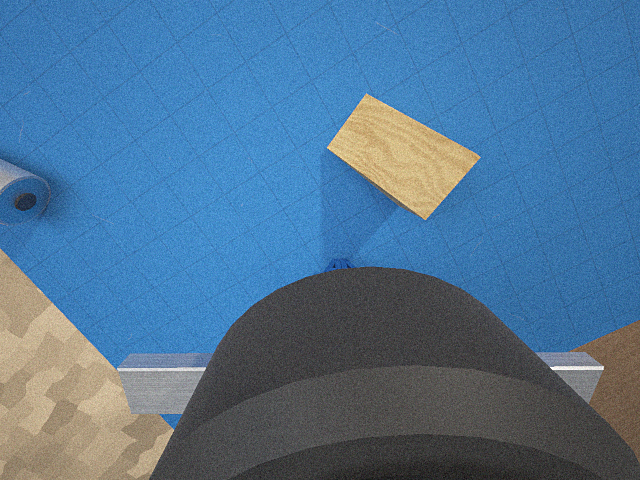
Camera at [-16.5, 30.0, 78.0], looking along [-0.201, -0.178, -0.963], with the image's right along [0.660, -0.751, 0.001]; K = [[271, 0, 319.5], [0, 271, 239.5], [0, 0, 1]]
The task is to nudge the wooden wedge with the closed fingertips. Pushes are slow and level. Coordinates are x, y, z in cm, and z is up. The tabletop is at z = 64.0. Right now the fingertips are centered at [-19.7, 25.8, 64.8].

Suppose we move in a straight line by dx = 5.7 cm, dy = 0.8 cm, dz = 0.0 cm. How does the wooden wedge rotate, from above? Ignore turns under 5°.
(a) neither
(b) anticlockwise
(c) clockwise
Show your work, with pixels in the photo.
The push goes from [339, 267] to [407, 171].
In the photo, it goes mostly up.
The center of mass is at [400, 162].
The push's line passes right of the center of mass.
Pushing up, right of the center of mass, turns it counterclockwise.
Answer: b

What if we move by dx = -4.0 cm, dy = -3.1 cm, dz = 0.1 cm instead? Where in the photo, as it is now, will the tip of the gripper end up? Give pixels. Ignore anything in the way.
[331, 351]
